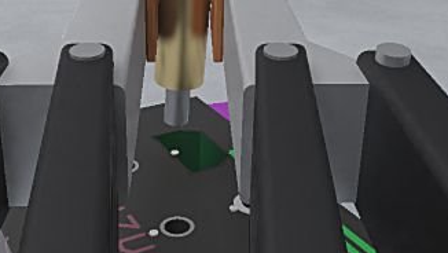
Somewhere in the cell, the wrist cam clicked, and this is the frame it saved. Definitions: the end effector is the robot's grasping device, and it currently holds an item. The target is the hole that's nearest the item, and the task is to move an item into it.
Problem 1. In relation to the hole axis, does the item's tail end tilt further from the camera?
No
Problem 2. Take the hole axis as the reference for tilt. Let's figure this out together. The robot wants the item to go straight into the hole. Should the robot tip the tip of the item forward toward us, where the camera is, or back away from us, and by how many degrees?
Forward toward us, 4 degrees.
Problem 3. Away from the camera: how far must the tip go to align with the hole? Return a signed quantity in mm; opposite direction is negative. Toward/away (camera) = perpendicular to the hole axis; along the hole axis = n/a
-5.1
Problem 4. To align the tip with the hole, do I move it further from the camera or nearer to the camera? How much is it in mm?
Nearer, 5.1 mm
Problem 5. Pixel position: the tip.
(175, 123)
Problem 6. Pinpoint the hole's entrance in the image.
(177, 226)
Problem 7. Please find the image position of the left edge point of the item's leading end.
(167, 122)
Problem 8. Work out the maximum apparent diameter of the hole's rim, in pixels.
26 px
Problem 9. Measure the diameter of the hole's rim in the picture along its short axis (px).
15 px
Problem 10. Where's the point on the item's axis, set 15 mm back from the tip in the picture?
(180, 62)
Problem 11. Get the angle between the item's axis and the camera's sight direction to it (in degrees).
60°
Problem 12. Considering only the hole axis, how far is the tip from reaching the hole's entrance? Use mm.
23.4 mm
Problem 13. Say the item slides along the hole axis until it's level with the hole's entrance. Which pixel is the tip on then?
(175, 214)
